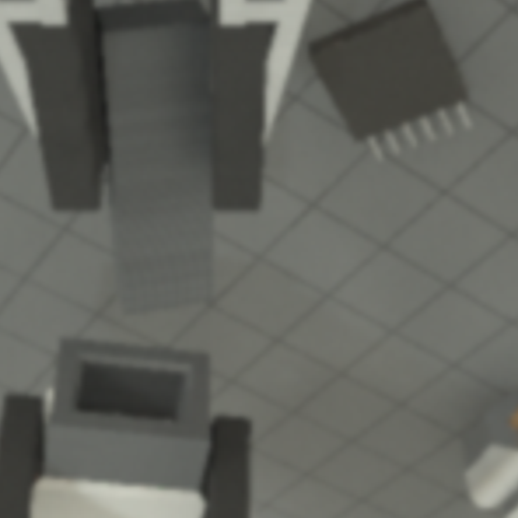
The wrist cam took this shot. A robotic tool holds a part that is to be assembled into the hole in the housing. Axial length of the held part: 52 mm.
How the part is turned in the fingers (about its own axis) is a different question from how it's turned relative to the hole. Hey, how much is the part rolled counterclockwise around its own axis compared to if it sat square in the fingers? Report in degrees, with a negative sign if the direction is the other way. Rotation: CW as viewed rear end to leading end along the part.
14
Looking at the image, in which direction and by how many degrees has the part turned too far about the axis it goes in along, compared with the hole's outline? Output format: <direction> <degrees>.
counterclockwise 14
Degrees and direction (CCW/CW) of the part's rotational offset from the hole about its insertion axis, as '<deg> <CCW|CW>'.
14 CCW
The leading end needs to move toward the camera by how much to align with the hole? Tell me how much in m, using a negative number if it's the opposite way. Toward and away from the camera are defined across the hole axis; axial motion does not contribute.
0.0026
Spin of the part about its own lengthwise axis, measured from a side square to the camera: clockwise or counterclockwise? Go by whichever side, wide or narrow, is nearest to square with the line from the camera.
counterclockwise
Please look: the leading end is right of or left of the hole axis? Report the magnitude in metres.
right, 0.0026 m
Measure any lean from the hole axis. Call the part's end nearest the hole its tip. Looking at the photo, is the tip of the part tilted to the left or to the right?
To the right.
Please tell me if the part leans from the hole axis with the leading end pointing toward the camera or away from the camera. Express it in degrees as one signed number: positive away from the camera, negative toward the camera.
-1
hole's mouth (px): [133, 387]
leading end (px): [164, 294]
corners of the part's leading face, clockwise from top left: [115, 286], [202, 272], [213, 302], [124, 317]
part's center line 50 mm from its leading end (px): [152, 28]
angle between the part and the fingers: 13°
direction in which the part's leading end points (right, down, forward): [-0.01, 0.75, 0.66]
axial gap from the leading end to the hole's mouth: 0.0216 m
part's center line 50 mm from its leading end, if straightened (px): [210, 36]
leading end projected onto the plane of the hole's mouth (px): [149, 379]
